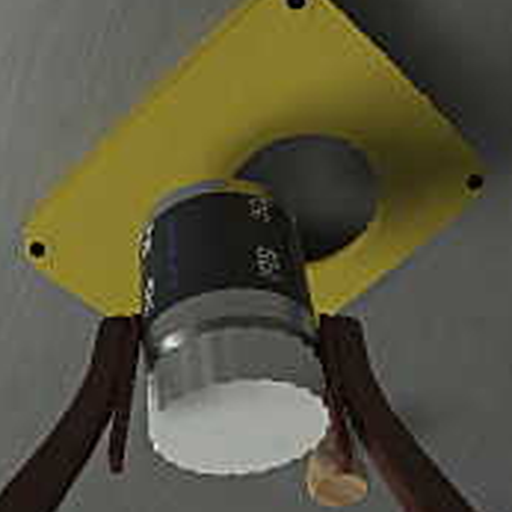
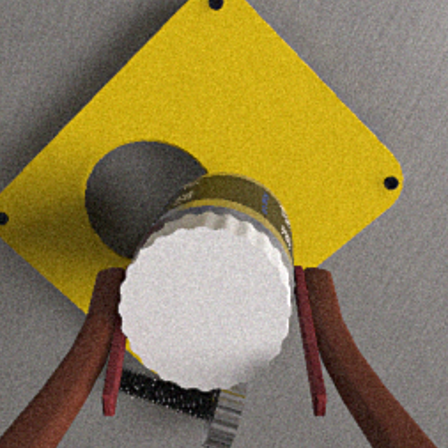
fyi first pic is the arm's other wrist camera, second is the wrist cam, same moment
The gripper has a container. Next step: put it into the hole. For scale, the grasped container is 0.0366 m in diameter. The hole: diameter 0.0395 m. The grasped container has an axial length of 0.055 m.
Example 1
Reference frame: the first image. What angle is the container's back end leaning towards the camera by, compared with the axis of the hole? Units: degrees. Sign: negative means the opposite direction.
-9
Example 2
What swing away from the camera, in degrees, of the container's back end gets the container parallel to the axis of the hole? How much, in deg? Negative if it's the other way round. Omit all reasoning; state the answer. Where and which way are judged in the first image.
-9
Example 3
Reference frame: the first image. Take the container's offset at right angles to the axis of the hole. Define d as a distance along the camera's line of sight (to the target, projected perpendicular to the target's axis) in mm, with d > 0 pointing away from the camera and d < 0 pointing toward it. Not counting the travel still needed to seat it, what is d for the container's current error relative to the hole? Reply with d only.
-7
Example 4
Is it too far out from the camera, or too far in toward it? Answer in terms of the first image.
Too far in toward the camera, 7 mm.
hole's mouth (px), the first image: (305, 205)
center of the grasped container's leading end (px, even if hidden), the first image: (217, 232)
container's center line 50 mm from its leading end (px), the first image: (238, 410)
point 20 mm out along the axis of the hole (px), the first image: (318, 252)
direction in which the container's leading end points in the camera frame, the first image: [-0.09, -0.67, 0.74]
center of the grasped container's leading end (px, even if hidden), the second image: (225, 236)
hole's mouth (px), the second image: (148, 206)
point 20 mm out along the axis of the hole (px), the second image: (136, 235)
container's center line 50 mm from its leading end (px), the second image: (206, 301)
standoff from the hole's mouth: 13 mm
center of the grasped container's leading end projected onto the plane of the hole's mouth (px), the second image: (228, 217)
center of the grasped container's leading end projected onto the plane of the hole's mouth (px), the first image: (213, 201)
